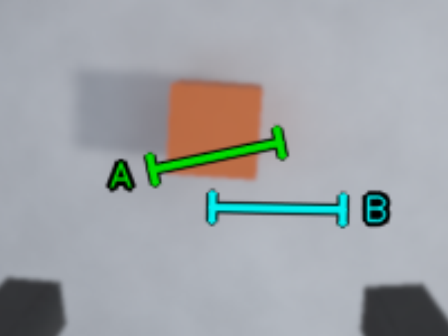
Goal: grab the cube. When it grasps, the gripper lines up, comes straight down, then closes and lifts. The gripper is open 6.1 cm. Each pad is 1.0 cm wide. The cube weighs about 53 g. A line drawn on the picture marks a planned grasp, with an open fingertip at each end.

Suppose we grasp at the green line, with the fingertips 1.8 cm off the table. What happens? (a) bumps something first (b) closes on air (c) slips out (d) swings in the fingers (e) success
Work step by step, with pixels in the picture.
Open fingertips: [152, 169] and [279, 142]
Way in: clear.
The fingers overlap it by 2.1 cm from their tips.
Width at the pads: 4.1 cm
Once gripped, the pads press on it about 10° from head-on.
Weight: about 53 g
Center of mass: [216, 126], 1.5 cm horizontally from the middle of where it's gripped
The pads can hold that.
Answer: e
